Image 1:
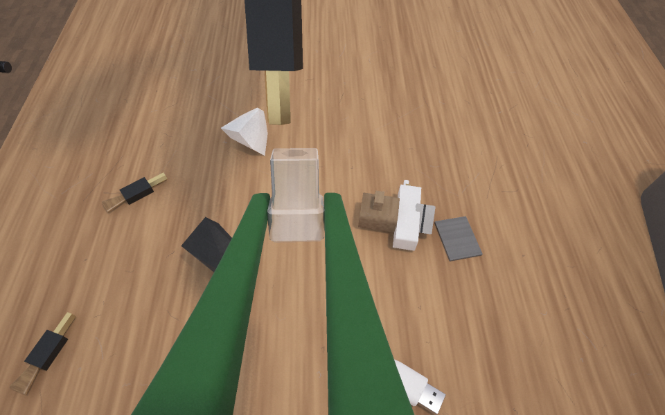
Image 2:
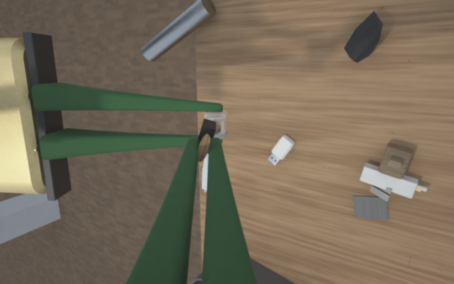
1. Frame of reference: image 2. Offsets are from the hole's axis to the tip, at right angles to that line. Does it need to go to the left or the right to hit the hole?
right
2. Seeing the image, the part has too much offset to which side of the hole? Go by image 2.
The left
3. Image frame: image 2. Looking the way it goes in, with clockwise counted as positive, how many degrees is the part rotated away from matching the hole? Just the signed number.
+18
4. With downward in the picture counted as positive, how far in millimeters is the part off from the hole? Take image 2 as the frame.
-3.6 mm
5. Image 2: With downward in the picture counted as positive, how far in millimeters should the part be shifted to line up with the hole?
+3.6 mm
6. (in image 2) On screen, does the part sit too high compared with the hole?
Yes
